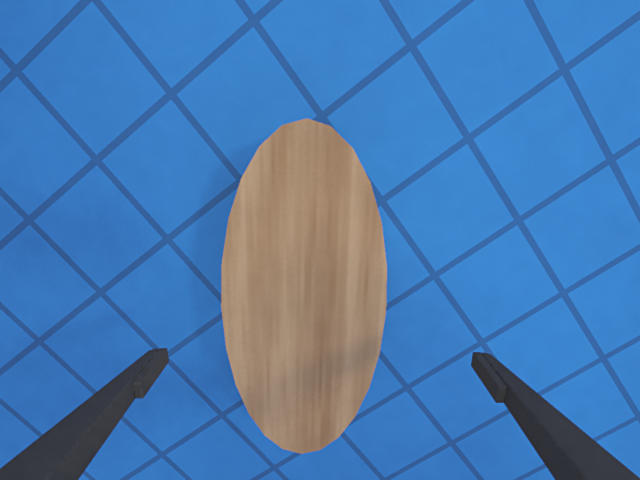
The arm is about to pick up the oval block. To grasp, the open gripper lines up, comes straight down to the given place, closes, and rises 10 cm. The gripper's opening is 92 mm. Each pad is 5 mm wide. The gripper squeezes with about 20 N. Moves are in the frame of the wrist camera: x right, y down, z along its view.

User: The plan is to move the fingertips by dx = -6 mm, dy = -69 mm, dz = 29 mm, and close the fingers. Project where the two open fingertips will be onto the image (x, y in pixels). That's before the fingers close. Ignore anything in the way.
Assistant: [184, 151] and [422, 153]

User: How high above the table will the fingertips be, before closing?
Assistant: 16 mm

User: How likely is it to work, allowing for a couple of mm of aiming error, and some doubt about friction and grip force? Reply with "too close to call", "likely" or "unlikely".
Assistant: too close to call

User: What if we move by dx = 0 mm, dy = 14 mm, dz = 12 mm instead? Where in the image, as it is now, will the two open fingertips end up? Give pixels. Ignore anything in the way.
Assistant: [184, 382] and [455, 385]

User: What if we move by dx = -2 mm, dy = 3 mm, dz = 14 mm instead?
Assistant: [181, 348] and [447, 352]

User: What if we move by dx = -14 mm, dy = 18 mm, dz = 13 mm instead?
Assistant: [144, 394] and [414, 397]

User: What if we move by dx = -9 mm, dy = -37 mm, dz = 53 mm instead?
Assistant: [199, 236] and [400, 238]

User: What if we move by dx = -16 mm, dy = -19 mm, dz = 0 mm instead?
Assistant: [115, 290] and [417, 294]
